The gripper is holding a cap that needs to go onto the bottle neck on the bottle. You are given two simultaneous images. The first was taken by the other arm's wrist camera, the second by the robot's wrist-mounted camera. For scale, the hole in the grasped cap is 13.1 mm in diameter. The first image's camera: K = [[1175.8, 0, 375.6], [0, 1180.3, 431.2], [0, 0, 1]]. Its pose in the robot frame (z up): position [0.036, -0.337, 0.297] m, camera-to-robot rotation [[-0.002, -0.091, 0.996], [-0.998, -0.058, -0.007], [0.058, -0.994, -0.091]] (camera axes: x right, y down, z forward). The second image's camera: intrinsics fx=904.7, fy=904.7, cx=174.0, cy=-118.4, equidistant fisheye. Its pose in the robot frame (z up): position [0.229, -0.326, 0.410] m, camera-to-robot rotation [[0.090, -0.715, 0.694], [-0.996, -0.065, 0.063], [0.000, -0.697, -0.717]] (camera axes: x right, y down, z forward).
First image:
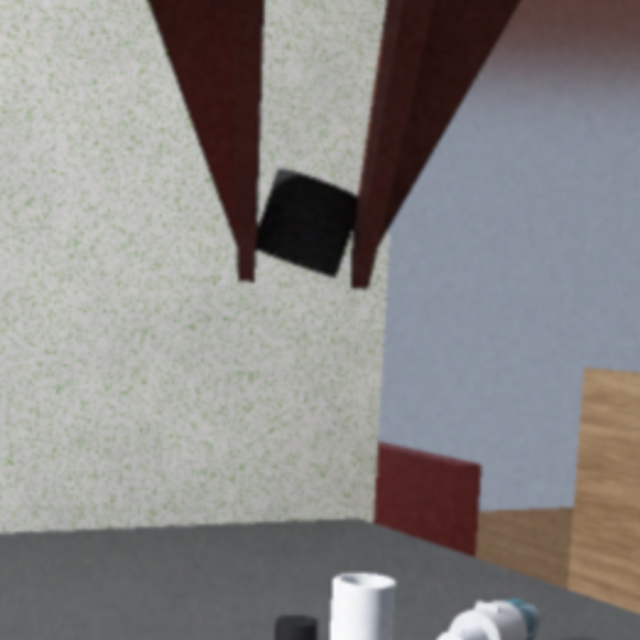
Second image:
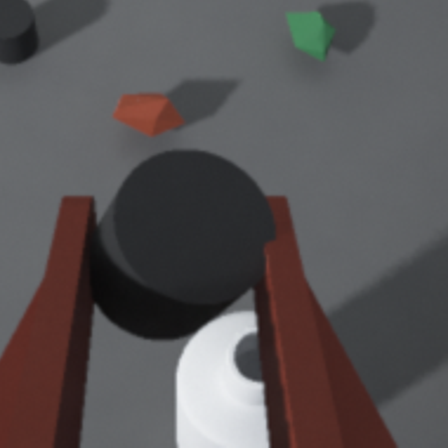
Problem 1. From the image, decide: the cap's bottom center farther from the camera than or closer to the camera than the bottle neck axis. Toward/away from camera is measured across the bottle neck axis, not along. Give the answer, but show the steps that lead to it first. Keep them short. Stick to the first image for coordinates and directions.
The first image: bottom at (293, 262), bottle neck at (364, 580)
The second image: bottom at (156, 271), bottle neck at (261, 356)
Let g be the gap along the axis, d the offset away from the first image's camera, and s the offset to the right in the first image
s ≈ -17.5 mm
In the first image it looks 59.7 mm out along the axis: 0.98 g + 0.21 d + 0.01 s = 59.7
In the second image it looks 5.6 mm out along the axis: 0.26 g + 0.92 d + 0.29 s = 5.6
Solving: g = 62.4 mm, d = -6.0 mm
So: Closer

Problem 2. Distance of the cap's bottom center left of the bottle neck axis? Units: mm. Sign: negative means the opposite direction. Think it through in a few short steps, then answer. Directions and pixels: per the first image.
Bottom at (293, 262), bottle neck at (364, 580)
Gap along the axis ≈ 62.5 mm
Pushed straight on, it lands at (277, 582)
Its miss has a component of 87.4 px left
Scale that way ≈ 4.99 px/mm
Offset = 87.4 / 4.99 = 17.5 mm
So: +17.5

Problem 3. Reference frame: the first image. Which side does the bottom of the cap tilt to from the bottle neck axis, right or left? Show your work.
Bottom at (293, 262)
10 mm back along its center line: (310, 213)
If it were straight, that would be at (296, 210)
The difference has a component of 14.5 px right
At about 5.21 px/mm, that's 14.5 / 5.21 = 2.8 mm
Its upper end leans asin(2.8 / 10) = 16° that way, so its bottom points left
So: Left

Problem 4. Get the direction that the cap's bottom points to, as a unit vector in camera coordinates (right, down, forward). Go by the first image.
[-0.33, 0.94, 0.07]

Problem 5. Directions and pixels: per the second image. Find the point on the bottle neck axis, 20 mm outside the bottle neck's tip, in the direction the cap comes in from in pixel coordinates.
(272, 327)

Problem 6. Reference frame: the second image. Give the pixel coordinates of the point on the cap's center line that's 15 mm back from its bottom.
(194, 226)

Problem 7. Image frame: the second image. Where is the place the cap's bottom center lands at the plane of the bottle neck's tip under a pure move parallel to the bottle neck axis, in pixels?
(162, 383)

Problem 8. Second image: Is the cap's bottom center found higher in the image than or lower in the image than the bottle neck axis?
Lower
